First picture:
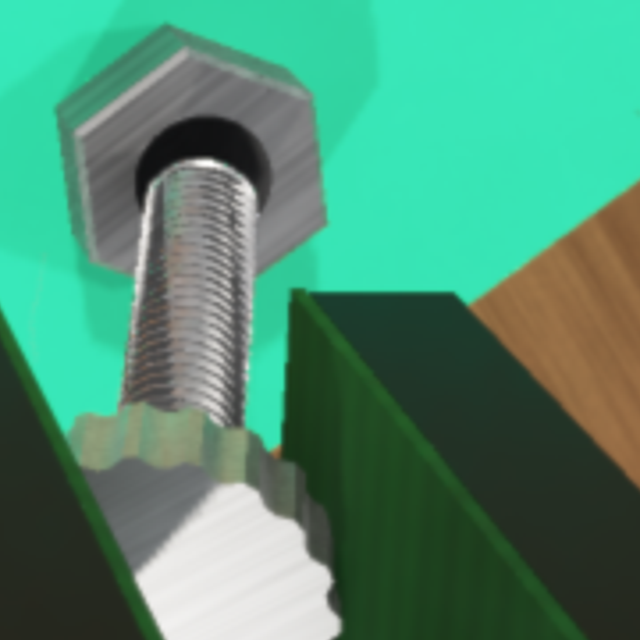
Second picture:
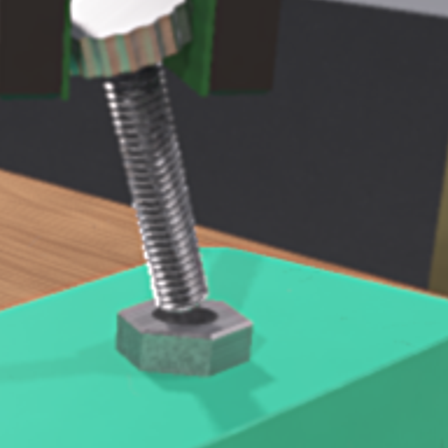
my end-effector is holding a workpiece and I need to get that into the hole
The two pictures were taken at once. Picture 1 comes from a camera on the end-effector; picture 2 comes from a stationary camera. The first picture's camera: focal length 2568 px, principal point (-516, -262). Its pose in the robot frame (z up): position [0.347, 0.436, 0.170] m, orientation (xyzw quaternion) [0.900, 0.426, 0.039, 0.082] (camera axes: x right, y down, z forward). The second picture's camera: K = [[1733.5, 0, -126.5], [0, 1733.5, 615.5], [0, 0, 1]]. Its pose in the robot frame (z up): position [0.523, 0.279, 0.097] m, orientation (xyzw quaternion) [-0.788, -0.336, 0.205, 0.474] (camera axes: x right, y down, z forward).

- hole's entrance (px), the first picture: (203, 181)
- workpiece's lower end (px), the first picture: (203, 205)
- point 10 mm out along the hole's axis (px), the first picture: (256, 249)
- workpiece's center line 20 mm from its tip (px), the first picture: (181, 411)
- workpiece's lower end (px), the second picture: (183, 299)
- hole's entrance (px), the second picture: (185, 314)
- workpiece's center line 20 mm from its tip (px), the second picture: (147, 137)
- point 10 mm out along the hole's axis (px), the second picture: (192, 227)
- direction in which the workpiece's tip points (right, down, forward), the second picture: [0.30, 0.75, 0.60]
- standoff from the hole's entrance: 2.1 mm
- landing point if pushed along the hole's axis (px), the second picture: (181, 316)
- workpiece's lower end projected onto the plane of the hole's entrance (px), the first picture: (193, 191)
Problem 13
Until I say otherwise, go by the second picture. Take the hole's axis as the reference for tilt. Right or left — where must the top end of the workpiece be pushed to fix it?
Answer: It must be pushed to the right.
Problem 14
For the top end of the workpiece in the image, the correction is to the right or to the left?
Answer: right
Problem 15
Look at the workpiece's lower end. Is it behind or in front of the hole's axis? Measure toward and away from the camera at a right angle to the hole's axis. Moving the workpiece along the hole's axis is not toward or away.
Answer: in front
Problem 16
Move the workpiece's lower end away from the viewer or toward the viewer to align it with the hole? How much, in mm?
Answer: away, 0.7 mm
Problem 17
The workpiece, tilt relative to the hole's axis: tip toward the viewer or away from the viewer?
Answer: away
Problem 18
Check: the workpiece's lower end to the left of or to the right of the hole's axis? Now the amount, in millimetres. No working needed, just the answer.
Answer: left, 0.4 mm
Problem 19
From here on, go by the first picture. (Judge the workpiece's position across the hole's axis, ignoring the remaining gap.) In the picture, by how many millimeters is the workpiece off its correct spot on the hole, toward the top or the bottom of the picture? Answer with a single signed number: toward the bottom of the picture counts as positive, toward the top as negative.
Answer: +0.6 mm
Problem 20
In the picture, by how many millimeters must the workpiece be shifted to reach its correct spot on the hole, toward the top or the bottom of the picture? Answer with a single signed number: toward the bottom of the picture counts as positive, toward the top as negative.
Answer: -0.6 mm
